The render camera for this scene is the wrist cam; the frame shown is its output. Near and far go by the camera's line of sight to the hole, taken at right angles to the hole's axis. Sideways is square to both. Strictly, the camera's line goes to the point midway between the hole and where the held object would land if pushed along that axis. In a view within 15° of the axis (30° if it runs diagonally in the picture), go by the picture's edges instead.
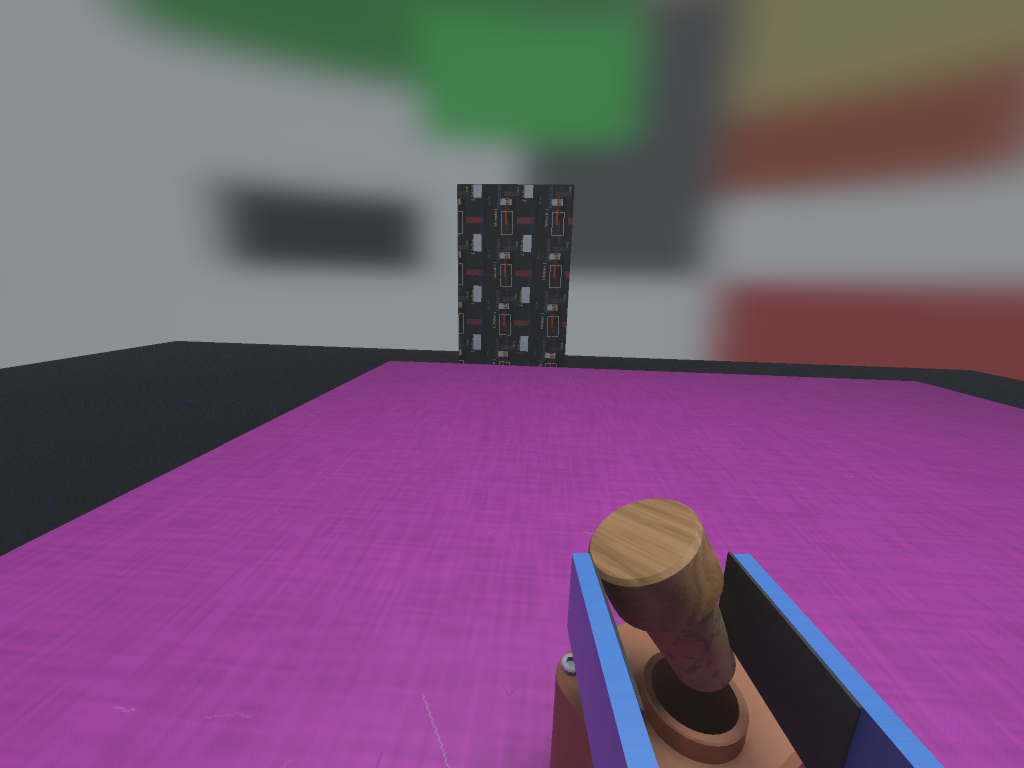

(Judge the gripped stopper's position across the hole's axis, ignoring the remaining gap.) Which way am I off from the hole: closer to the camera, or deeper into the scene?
Deeper into the scene.
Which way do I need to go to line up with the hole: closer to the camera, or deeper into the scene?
Closer to the camera.
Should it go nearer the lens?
Yes
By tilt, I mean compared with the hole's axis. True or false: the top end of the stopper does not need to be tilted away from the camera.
False
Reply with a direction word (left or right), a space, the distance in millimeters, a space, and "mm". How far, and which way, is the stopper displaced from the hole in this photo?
right 1.0 mm
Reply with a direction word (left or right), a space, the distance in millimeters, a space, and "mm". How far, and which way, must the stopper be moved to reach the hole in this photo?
left 1.0 mm
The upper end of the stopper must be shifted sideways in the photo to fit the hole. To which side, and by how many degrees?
Right, 24°
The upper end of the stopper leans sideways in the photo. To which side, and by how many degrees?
Left, 24°
